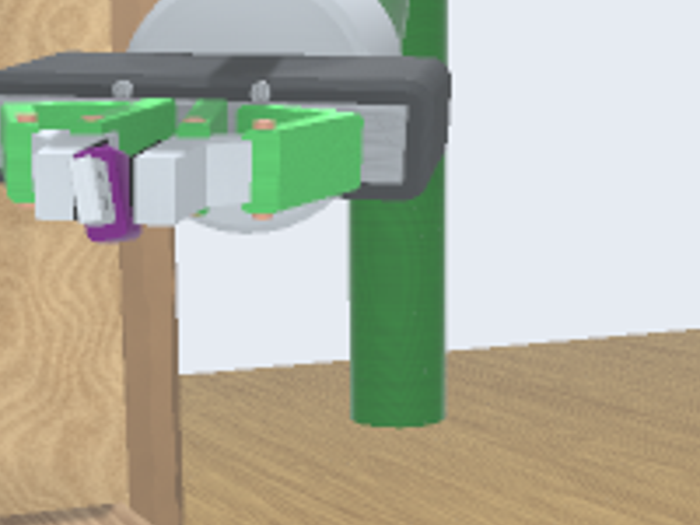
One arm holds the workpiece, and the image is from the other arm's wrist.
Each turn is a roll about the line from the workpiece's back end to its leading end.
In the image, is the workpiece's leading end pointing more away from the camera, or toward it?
Toward
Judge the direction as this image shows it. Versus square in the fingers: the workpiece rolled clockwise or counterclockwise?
Counterclockwise
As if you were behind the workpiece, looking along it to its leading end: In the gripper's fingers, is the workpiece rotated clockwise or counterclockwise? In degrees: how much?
13.7° clockwise
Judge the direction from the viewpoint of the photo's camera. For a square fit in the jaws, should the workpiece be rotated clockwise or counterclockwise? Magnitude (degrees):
13.7° clockwise
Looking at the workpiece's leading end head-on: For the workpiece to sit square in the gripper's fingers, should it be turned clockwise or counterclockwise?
Clockwise
